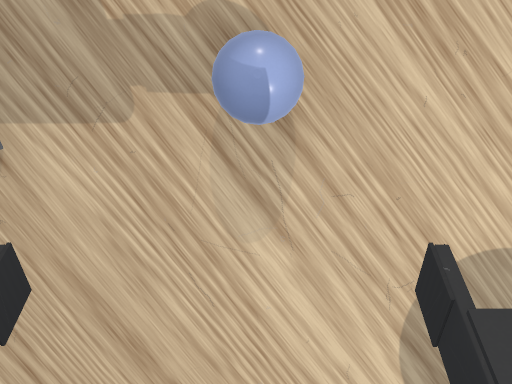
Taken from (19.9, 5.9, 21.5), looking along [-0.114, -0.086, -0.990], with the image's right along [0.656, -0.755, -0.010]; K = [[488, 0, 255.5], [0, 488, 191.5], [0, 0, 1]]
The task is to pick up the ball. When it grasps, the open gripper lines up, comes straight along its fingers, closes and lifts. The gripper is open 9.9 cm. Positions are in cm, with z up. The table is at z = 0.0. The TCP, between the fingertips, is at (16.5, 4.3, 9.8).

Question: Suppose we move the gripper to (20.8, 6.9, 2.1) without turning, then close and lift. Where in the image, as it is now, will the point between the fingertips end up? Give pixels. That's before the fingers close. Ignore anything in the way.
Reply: (259, 86)

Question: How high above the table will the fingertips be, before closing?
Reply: 2.1 cm

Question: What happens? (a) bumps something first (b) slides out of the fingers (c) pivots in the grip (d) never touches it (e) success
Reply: e

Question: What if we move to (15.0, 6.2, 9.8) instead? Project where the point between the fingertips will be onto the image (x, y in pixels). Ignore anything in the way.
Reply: (124, 263)

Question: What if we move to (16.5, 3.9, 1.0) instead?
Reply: (245, 212)

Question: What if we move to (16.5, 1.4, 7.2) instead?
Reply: (299, 301)

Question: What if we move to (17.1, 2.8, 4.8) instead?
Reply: (277, 240)
